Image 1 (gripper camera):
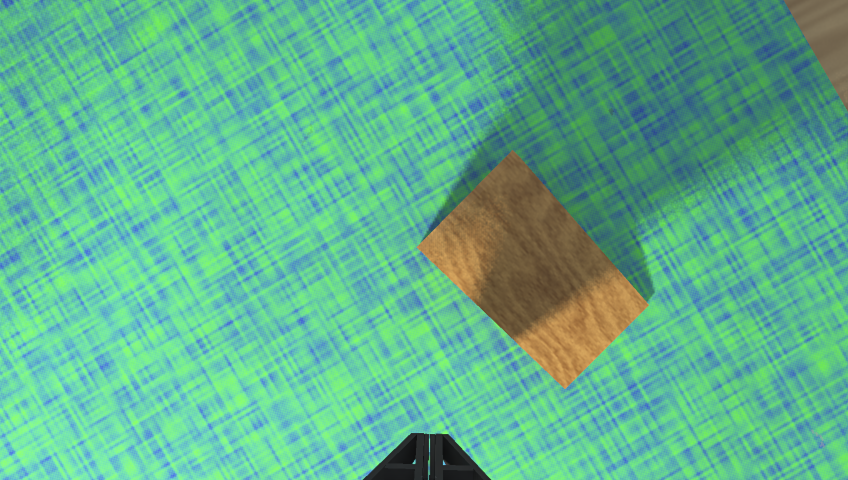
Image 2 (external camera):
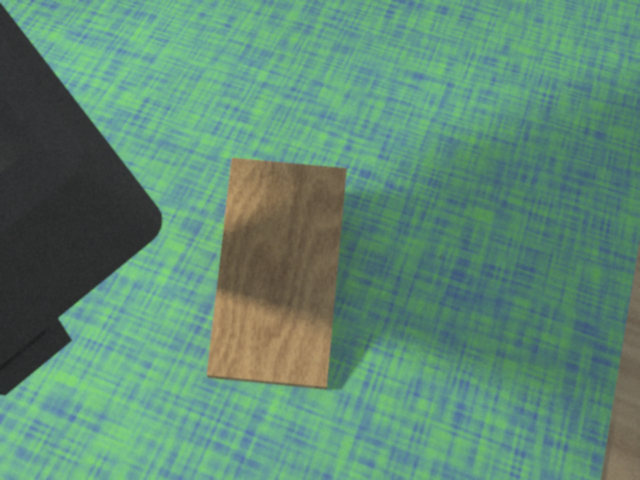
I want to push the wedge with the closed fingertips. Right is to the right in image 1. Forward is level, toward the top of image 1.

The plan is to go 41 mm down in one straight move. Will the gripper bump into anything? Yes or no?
Yes
